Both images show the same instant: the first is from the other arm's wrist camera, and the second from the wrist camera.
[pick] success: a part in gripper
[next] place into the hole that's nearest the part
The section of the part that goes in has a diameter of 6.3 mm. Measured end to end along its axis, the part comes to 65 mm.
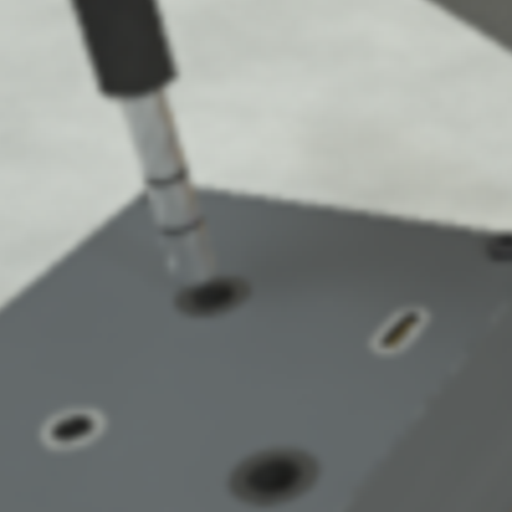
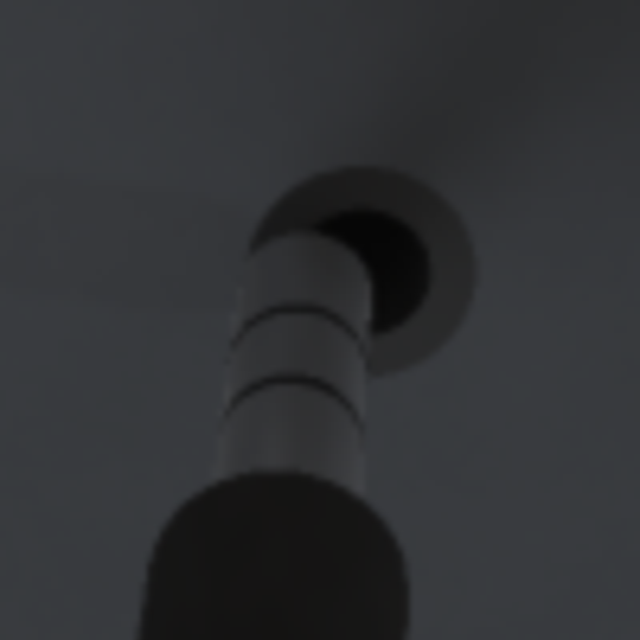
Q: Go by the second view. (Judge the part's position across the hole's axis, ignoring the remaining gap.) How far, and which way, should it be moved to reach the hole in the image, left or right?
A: 2.7 mm right
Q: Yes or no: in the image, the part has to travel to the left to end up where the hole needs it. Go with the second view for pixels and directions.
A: No
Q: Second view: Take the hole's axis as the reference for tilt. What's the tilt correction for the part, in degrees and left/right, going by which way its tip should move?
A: 3° left
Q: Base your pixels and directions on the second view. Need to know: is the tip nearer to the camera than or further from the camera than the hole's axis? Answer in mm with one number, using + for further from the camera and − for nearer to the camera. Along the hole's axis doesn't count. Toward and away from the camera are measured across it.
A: -0.3
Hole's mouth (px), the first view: (212, 296)
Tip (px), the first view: (197, 280)
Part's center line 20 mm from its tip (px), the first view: (159, 152)
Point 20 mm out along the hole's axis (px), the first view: (180, 170)
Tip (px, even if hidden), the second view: (305, 285)
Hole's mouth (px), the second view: (361, 273)
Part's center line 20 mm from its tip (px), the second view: (288, 475)
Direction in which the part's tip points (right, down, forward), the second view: [0.05, -0.35, 0.93]
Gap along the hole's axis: 1.8 mm
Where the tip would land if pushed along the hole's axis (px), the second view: (304, 270)
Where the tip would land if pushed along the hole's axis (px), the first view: (200, 290)
